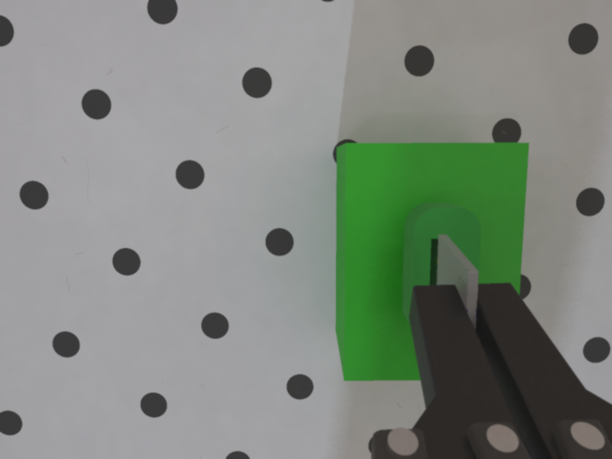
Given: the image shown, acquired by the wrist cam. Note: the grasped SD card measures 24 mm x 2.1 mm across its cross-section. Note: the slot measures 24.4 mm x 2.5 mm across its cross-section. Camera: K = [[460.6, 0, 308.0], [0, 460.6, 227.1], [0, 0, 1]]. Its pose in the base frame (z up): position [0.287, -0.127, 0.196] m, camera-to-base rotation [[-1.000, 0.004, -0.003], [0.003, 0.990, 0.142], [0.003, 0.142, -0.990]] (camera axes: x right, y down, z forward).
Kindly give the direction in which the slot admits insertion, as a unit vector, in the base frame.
[0.00, 0.00, -1.00]
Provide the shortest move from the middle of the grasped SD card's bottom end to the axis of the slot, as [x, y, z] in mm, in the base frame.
[-0.6, 3.2, 0.0]
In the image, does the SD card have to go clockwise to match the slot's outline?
Yes.
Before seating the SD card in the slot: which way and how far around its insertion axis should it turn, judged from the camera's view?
clockwise 2°
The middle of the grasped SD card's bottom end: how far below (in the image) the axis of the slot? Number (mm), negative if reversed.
-3.2
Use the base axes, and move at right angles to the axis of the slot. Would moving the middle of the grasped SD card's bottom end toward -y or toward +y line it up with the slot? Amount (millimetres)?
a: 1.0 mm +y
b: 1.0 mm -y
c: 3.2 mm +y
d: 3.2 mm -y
c
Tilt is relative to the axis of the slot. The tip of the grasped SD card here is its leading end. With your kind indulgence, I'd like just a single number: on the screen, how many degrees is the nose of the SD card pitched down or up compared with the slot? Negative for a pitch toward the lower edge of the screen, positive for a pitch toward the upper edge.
+5°
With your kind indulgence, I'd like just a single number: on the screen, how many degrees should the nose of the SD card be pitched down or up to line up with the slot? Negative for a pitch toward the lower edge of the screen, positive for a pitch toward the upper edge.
-5°
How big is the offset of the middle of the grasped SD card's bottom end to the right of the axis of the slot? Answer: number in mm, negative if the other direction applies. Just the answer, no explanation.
-0.6
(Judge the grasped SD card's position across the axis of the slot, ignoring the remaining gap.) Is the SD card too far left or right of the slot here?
left
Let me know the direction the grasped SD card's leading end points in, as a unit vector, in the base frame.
[-0.08, -0.09, -0.99]
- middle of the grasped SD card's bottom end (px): (440, 275)
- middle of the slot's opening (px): (433, 278)
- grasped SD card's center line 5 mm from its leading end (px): (444, 281)
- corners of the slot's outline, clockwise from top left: (431, 238), (439, 238), (436, 317), (428, 317)
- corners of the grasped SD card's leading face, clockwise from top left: (438, 234), (446, 234), (443, 315), (435, 315)
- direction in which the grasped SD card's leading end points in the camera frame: [0.08, -0.23, 0.97]
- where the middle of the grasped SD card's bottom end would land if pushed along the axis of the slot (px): (432, 268)
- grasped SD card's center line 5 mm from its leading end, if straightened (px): (446, 280)
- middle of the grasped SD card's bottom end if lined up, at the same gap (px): (442, 286)
